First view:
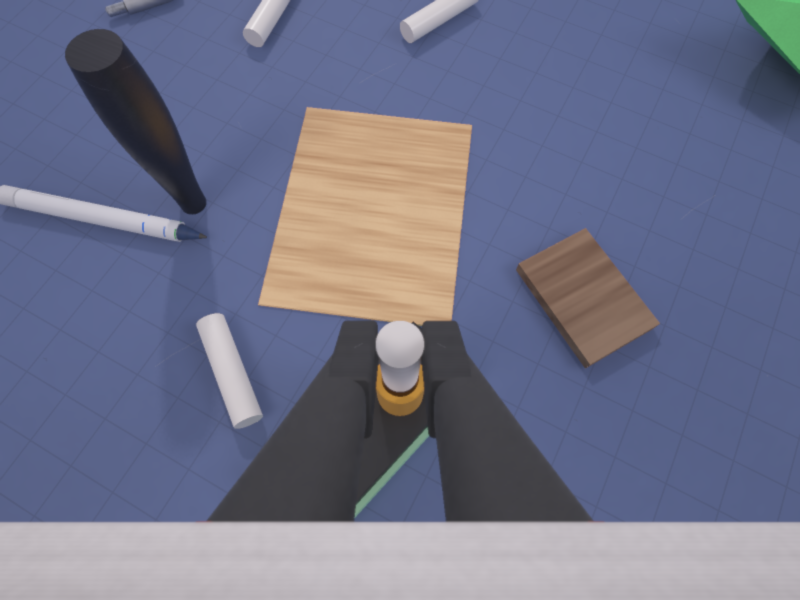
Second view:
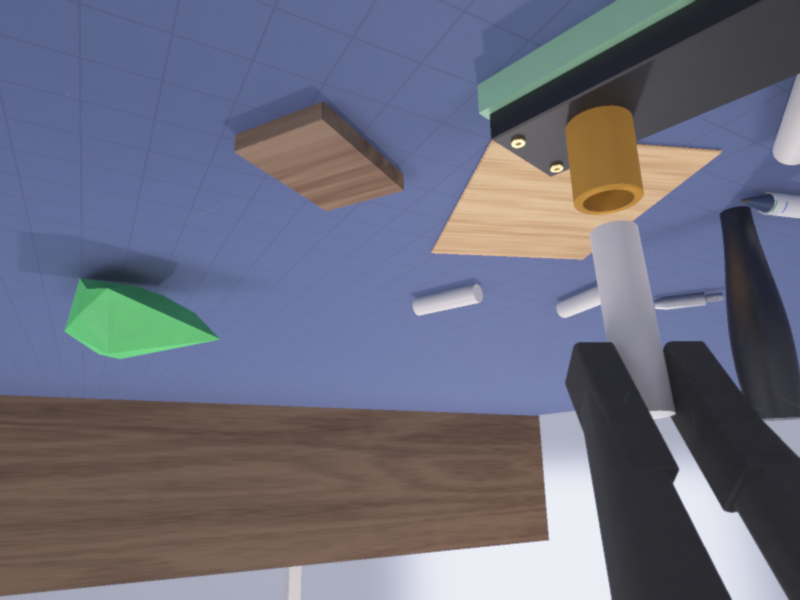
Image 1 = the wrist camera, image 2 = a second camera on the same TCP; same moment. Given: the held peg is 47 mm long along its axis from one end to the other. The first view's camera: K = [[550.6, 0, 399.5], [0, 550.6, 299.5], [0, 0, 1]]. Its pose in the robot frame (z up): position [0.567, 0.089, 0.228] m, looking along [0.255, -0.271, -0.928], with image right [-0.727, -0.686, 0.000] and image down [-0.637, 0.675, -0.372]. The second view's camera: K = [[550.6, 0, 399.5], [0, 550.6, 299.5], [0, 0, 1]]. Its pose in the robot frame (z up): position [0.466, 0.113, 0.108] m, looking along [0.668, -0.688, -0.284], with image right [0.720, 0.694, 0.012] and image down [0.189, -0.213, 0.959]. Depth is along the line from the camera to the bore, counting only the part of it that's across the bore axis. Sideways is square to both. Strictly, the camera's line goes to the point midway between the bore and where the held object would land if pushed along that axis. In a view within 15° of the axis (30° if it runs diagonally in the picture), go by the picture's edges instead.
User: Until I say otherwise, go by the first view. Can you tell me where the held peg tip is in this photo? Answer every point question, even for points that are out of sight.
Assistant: [400, 373]
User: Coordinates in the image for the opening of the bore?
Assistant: [400, 378]
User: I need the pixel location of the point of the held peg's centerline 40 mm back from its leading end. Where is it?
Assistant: [399, 350]
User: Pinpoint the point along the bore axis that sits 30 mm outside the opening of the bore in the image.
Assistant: [400, 353]
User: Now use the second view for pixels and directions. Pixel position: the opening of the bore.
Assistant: [608, 201]
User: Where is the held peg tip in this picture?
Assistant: [613, 231]
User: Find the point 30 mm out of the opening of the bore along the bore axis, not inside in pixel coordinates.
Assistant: [622, 310]
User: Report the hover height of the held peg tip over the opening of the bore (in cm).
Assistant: 0.9 cm
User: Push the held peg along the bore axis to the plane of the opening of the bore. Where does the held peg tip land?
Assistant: [609, 199]
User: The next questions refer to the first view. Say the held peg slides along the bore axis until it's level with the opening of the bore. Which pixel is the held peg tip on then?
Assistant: [400, 380]
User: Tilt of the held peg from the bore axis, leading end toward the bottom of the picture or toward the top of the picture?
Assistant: up
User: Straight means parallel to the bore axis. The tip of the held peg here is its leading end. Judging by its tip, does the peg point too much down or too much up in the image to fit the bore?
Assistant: up
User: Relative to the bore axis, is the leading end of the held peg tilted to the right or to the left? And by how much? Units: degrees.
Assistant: 0 degrees
